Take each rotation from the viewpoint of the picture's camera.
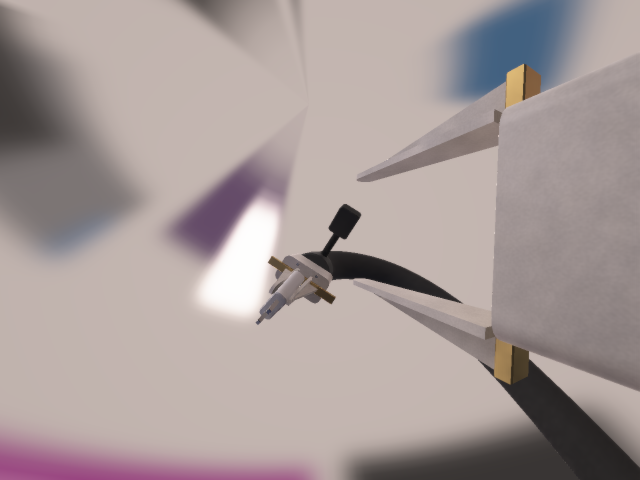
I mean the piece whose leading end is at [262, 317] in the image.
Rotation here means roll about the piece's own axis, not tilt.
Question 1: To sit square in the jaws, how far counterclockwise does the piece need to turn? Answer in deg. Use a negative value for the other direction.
+12
